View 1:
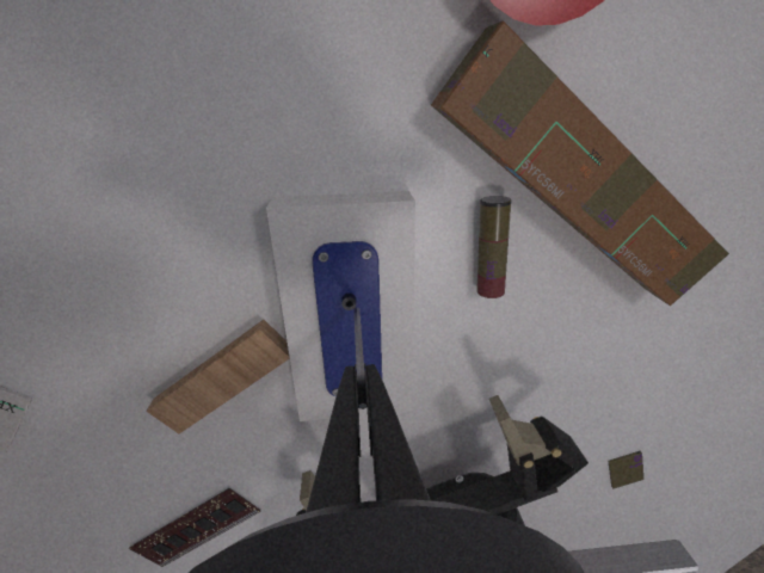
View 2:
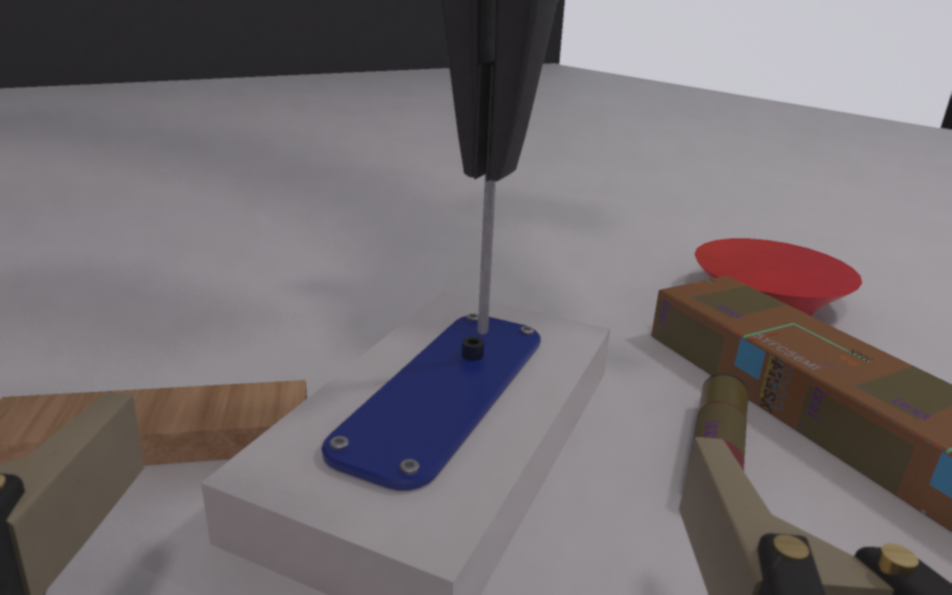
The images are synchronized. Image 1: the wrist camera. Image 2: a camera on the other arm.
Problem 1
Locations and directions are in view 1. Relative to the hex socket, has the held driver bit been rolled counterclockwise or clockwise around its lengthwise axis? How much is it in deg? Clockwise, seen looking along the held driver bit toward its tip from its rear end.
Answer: Can't tell exactly from this view: somewhere between 24.0° clockwise and 14.0° counterclockwise. A closer look or another angle would help.
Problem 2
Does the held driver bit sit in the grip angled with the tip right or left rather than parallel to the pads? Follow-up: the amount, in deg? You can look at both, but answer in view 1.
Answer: 0.1° left
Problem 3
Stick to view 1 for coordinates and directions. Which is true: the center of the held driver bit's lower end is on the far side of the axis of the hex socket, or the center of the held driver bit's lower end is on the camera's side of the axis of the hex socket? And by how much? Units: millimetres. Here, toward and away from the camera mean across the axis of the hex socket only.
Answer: 0.7 mm to the far side
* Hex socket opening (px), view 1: x=349, y=303
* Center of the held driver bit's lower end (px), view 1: x=356, y=309
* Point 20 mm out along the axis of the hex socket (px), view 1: x=349, y=327
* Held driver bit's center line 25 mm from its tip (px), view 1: x=358, y=340
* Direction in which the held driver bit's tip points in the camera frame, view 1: [-0.09, -0.45, 0.89]
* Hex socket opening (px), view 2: x=473, y=341
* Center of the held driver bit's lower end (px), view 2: x=482, y=332
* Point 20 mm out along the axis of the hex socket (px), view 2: x=475, y=280
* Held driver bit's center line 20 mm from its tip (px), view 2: x=485, y=269
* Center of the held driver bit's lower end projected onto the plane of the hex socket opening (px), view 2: x=482, y=345
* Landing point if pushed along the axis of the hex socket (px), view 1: x=356, y=304
